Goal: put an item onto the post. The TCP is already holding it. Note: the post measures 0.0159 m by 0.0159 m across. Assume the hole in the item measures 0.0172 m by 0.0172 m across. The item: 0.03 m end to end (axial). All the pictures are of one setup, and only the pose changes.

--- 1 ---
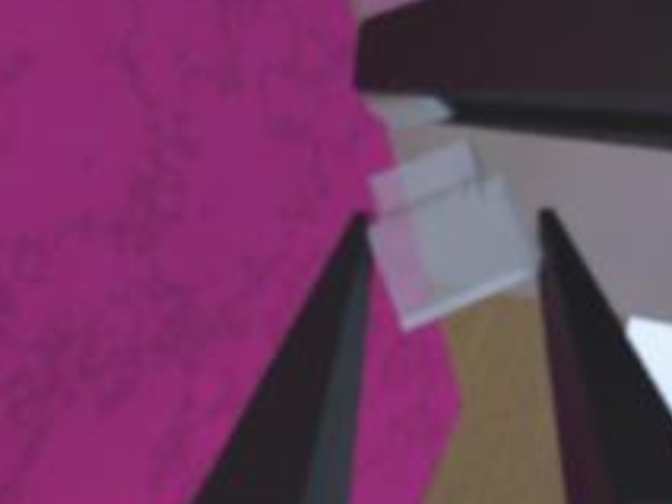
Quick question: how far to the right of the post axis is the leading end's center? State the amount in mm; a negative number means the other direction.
+2
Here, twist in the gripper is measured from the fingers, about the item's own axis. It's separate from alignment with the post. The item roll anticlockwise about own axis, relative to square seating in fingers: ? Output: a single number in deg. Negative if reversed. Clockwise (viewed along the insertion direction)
0
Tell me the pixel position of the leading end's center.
[421, 177]
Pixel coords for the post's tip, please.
[410, 115]
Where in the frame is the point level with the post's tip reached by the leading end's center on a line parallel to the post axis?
[418, 114]
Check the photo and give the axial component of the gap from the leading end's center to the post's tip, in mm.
16 mm

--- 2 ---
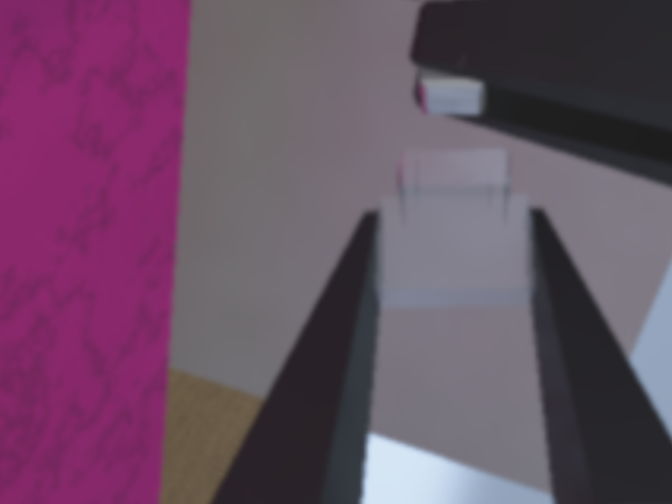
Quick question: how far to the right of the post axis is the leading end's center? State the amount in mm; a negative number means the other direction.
0
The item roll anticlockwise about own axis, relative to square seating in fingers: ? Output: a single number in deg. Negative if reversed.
0
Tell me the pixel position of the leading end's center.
[453, 173]
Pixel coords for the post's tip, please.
[452, 101]
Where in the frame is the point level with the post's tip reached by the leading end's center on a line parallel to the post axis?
[452, 101]
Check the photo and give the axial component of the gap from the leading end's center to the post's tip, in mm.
20 mm

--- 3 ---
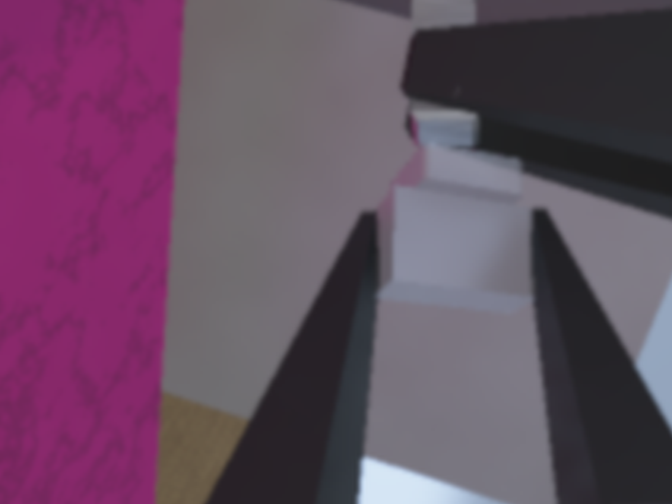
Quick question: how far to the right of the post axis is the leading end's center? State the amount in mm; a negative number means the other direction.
+2
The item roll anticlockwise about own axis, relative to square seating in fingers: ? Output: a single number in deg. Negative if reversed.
-23
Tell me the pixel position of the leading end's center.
[453, 173]
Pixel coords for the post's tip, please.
[445, 133]
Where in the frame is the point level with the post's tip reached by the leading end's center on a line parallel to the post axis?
[453, 137]
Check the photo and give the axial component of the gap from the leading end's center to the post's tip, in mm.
10 mm

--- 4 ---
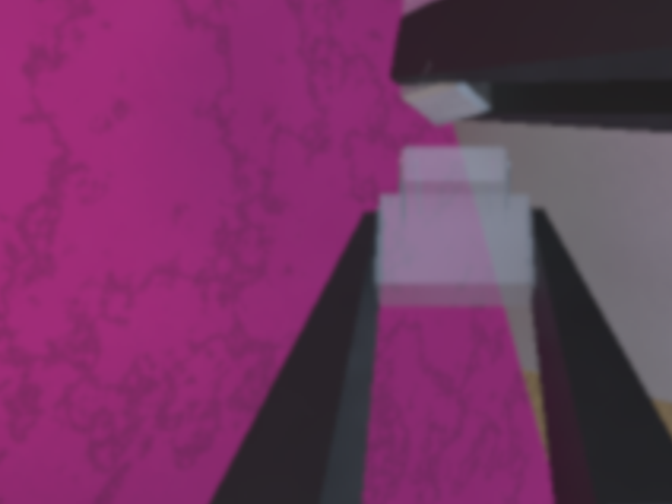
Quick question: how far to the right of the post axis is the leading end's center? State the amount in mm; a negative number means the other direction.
+2
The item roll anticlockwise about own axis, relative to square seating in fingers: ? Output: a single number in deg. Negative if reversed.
0
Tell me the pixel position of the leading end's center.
[455, 174]
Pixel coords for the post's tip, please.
[446, 107]
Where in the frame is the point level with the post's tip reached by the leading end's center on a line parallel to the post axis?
[454, 116]
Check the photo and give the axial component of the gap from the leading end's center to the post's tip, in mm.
16 mm
